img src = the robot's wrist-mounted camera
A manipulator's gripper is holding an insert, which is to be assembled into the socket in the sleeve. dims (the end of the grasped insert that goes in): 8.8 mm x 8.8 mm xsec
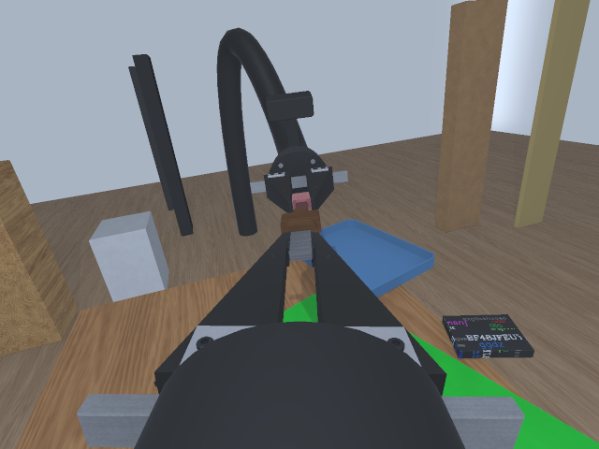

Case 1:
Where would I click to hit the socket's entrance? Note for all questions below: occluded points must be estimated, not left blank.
x=302, y=208

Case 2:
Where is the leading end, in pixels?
x=300, y=213

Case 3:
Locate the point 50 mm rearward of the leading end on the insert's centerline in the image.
x=300, y=246

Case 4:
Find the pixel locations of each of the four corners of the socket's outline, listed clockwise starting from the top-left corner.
x=295, y=203, x=308, y=201, x=309, y=213, x=296, y=215

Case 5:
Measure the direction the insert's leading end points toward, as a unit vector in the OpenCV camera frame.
[0.01, -0.37, 0.93]

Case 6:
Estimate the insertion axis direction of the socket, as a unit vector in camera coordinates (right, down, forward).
[-0.02, -0.30, 0.95]

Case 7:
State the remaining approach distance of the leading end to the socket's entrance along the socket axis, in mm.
Unclear from nearly end-on: roughly 21 to 46 mm. A look from the side would settle it.

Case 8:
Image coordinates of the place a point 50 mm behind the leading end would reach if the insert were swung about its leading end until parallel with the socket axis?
x=303, y=240

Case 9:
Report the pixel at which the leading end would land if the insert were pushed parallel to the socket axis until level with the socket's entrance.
x=299, y=203

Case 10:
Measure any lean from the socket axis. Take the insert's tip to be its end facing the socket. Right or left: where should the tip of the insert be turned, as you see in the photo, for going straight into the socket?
left

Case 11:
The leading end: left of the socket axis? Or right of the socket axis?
left

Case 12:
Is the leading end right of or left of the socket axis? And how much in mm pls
left, 1.8 mm

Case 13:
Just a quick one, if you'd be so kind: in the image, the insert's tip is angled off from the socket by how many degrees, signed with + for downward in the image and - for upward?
-4°

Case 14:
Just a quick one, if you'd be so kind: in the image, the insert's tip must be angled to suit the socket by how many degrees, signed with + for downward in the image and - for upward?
+4°

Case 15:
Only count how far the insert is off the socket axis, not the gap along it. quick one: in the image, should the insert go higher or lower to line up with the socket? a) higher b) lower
b

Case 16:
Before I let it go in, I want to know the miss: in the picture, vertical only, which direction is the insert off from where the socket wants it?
Up

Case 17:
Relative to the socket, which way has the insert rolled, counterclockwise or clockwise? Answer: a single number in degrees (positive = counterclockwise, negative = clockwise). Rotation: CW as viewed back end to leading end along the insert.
0
